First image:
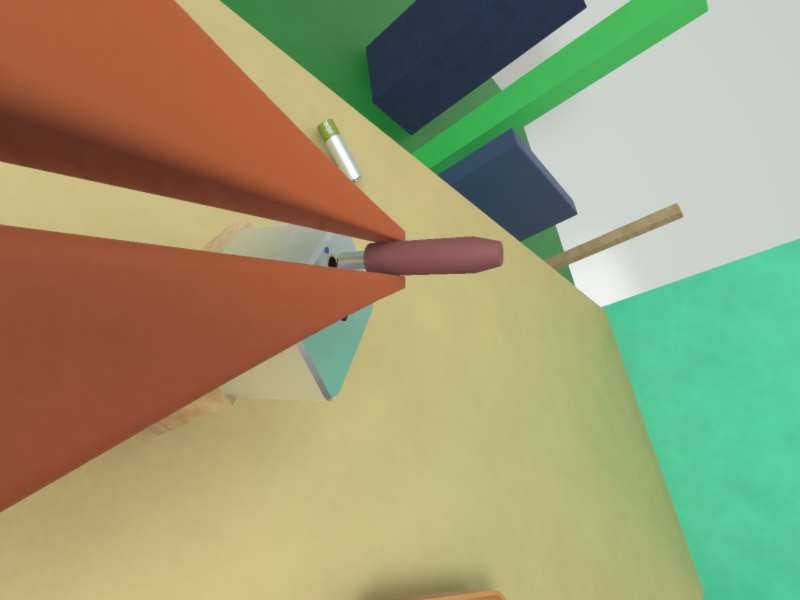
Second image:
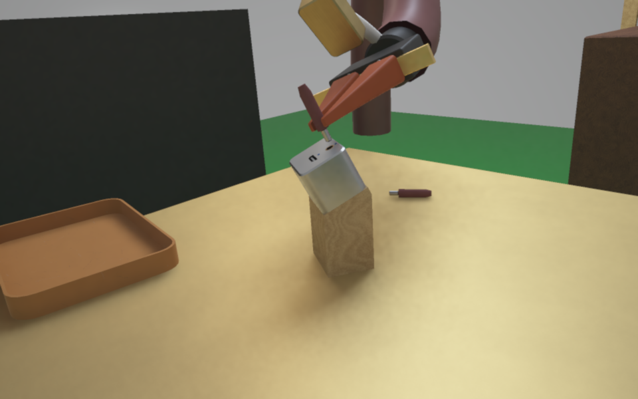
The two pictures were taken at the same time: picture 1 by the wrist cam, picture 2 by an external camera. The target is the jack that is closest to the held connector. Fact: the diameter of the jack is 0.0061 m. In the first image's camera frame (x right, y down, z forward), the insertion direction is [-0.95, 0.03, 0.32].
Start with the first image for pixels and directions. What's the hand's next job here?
Swing the held connector's rear end 8° further from the camera, pivoting on its tip. Move the held connector 1 mm toward the bottom of the picture and 3 mm further from the camera. Then push it straight in.
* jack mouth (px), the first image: (332, 265)
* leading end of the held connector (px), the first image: (340, 261)
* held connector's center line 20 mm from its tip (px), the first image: (399, 258)
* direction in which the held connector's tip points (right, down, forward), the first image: [-0.90, 0.00, 0.44]
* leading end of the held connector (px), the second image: (329, 141)
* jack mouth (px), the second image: (329, 147)
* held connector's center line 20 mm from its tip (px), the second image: (318, 118)
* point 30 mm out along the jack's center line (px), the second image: (311, 115)
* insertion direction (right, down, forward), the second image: [0.47, 0.78, 0.40]
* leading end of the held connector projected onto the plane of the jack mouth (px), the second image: (331, 145)
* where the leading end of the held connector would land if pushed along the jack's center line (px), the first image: (327, 262)
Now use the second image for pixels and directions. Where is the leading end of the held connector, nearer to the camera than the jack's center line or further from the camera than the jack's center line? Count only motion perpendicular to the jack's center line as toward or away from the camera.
further
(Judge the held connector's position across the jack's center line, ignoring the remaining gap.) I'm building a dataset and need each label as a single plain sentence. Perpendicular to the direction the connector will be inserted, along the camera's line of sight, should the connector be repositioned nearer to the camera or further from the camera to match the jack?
It should be repositioned nearer to the camera.
